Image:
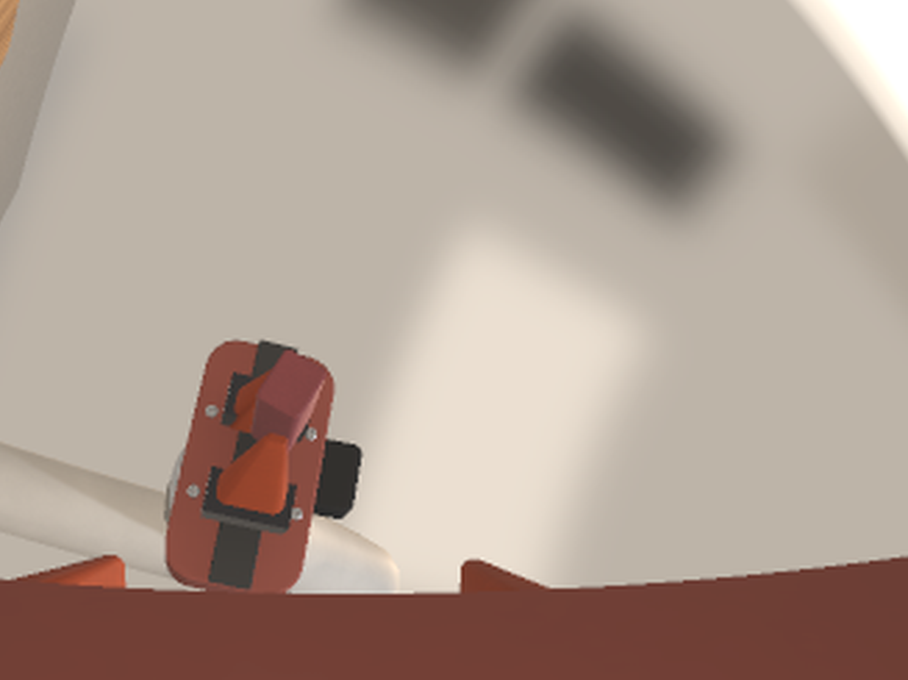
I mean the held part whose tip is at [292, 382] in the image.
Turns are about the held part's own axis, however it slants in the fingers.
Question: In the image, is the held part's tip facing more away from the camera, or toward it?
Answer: toward
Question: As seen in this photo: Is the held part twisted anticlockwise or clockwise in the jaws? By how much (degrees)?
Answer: clockwise, 19°
